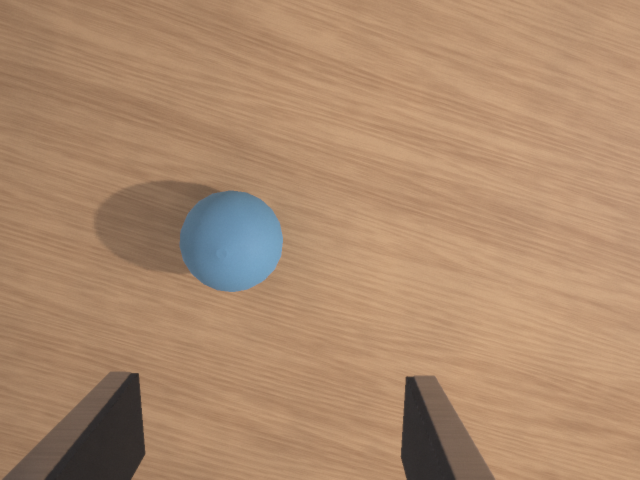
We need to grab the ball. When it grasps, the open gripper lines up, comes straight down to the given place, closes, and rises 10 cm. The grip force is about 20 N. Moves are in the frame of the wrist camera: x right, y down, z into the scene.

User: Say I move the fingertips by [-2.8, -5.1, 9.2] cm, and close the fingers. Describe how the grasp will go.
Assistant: It's held firmly, and lifts cleanly.

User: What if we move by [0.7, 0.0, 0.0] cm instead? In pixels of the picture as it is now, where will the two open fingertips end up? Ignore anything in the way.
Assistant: [173, 413] and [432, 416]

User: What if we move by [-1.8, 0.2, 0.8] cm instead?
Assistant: [86, 410] and [328, 413]

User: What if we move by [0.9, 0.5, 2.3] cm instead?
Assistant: [206, 399] and [419, 402]
